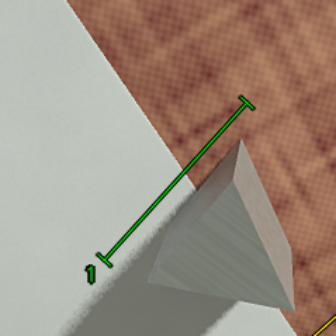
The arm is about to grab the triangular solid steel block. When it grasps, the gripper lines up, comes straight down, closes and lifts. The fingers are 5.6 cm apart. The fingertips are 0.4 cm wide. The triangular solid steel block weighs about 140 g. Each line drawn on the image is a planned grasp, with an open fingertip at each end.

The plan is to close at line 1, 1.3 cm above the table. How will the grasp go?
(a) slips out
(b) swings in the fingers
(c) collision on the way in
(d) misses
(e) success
d
